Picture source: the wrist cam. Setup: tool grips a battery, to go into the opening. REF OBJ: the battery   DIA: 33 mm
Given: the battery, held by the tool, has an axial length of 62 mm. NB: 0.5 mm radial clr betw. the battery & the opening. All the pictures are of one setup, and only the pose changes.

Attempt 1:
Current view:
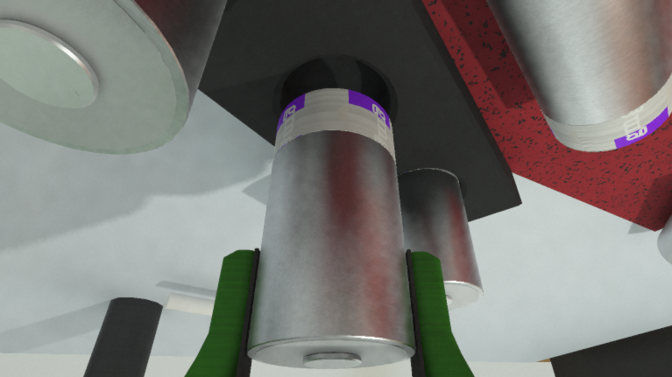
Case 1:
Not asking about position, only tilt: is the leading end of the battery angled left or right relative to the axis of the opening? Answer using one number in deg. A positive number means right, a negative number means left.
0

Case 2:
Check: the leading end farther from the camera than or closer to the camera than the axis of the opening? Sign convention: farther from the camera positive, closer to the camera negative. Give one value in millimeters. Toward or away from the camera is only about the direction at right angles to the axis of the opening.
0.0

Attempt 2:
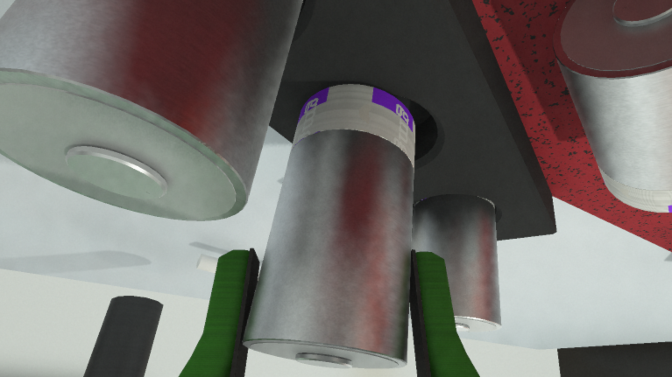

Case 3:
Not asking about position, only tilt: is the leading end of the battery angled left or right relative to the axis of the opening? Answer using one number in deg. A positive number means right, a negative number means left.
0

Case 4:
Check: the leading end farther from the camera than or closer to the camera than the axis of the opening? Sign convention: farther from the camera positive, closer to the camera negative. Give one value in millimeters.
-5.6

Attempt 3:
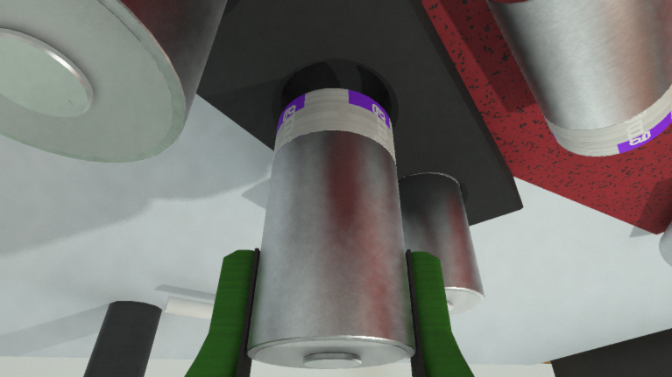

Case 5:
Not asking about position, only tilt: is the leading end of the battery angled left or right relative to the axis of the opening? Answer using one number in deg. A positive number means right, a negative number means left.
0

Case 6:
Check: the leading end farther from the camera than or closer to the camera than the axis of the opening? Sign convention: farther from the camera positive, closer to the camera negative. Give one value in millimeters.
0.0

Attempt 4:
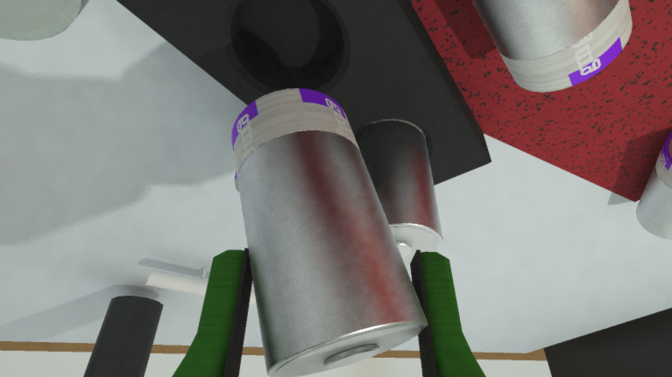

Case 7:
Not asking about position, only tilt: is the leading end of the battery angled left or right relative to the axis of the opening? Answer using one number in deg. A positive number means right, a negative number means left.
-15

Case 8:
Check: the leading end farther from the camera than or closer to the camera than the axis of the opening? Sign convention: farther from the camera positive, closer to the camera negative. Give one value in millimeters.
8.9
